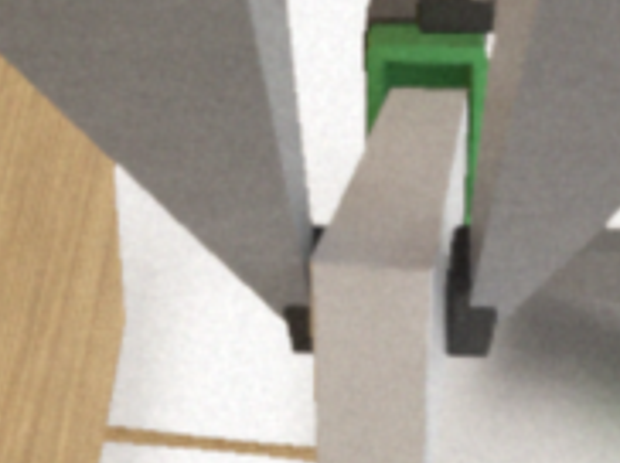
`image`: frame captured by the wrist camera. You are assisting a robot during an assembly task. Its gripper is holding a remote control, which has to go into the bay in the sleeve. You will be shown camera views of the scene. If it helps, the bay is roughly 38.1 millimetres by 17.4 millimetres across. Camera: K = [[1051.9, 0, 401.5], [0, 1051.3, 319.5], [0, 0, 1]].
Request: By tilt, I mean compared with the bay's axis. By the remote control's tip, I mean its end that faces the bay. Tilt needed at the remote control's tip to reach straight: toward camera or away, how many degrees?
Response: Toward, 2°
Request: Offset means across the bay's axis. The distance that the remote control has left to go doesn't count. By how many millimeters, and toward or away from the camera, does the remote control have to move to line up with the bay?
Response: 2 mm toward the camera.
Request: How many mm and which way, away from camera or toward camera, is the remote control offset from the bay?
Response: 2 mm away from the camera.
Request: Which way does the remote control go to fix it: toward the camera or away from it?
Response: Toward the camera, 2 mm.
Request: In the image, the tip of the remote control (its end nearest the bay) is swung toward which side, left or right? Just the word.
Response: right
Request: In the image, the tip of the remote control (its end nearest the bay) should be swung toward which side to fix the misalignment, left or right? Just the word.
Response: left
